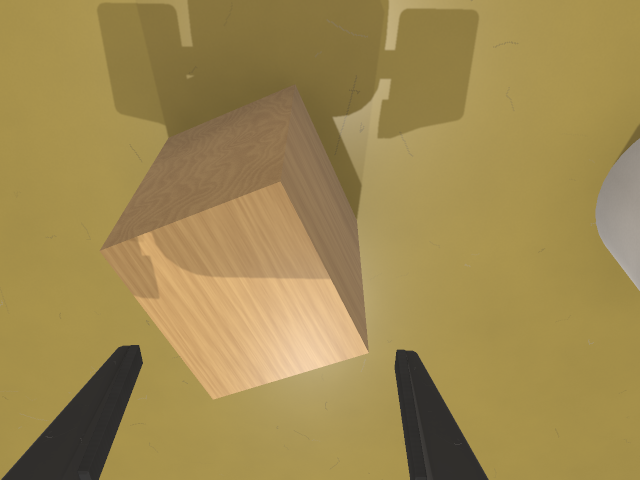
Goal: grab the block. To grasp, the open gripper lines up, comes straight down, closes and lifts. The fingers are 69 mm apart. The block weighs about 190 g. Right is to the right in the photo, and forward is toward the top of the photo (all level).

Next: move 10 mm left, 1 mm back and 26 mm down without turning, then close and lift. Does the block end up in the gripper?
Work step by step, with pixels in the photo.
Open fingertips: [132, 297] and [353, 301]
Their height above the table: 80 mm
Way in: clear.
The fingers overlap it by 4 mm from their tips.
Width at the pads: 65 mm
Once gripped, the pads press on it about 25° from head-on.
Weight: about 190 g
Center of mass: [256, 232], 3 mm horizontally from the middle of where it's gripped
The pads can hold that.
Answer: Yes

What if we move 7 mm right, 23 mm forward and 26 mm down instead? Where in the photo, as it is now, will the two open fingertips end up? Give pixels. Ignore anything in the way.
[176, 232] and [414, 236]

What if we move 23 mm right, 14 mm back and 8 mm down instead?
[232, 369] and [465, 373]
